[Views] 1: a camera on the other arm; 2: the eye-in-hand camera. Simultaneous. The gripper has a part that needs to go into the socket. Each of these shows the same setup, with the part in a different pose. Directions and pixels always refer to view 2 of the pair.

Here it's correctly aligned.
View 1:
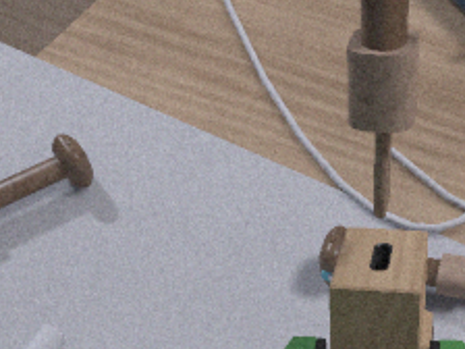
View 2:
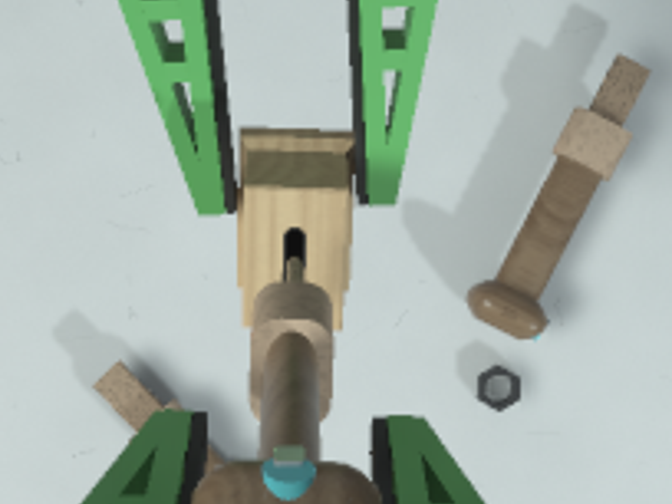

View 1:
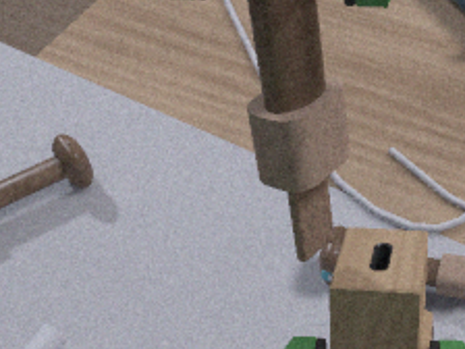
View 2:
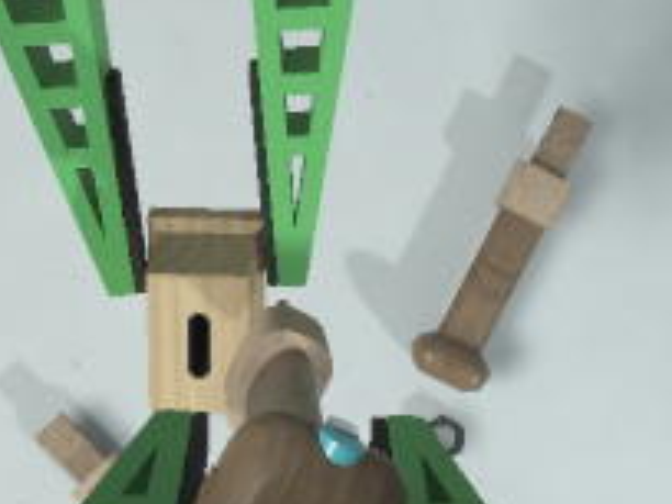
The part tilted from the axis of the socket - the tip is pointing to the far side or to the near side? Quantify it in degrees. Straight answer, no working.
far side, 9 degrees

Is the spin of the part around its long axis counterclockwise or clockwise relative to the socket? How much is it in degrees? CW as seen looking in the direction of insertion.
clockwise, 26 degrees

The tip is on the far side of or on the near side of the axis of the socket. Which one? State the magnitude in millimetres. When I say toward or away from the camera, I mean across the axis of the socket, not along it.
near side, 5.9 mm

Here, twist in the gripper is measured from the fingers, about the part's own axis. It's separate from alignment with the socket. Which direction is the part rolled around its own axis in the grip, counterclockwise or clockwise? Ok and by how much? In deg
clockwise, 26 degrees
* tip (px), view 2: (270,327)
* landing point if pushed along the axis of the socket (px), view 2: (271,316)
